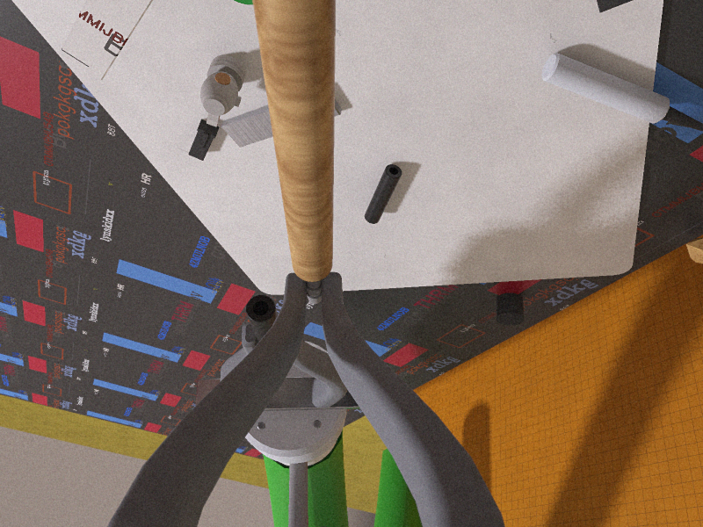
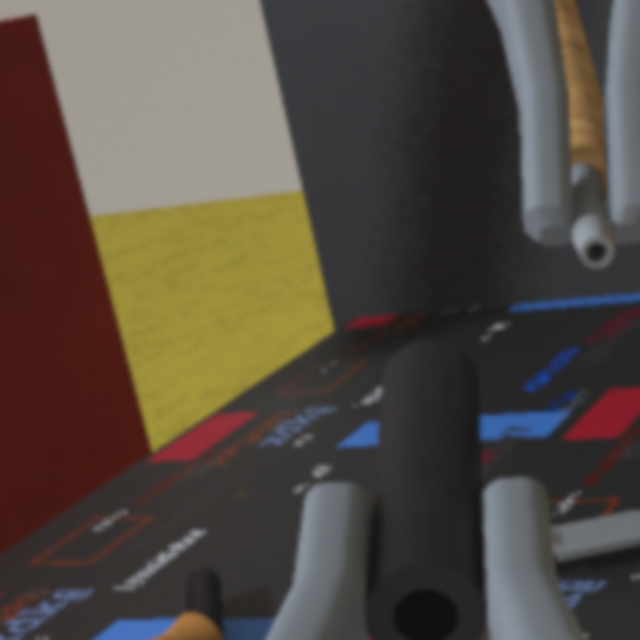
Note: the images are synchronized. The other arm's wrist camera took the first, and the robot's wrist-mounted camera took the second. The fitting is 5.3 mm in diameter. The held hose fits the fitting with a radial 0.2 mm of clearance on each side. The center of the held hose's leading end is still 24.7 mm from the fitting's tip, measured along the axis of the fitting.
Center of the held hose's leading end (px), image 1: x=260, y=308
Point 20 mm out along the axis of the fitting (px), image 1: x=316, y=318
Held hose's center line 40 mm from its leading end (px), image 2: x=426, y=566
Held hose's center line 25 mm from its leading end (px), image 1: x=267, y=328
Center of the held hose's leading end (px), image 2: x=430, y=383
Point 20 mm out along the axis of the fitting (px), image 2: x=610, y=315
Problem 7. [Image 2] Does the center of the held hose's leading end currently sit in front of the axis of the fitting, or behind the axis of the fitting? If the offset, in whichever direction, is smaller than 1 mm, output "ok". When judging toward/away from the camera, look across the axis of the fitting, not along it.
Behind
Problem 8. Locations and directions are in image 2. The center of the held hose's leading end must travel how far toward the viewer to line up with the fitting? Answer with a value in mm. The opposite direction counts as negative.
4
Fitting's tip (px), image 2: x=597, y=252
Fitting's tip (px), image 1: x=314, y=298
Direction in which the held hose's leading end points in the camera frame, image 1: [0.03, -0.40, -0.92]
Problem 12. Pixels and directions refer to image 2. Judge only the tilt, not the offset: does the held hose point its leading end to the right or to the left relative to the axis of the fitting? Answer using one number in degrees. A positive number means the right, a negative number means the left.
0
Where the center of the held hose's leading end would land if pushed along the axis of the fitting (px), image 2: x=432, y=299
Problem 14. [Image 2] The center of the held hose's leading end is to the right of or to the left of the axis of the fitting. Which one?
Left
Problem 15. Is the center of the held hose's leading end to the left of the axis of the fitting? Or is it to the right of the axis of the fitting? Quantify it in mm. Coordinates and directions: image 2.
Left, 21 mm
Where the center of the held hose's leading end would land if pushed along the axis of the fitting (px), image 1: x=252, y=282
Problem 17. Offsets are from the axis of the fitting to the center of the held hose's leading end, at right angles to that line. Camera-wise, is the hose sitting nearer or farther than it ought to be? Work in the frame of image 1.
farther
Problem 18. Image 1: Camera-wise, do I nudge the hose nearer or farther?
nearer
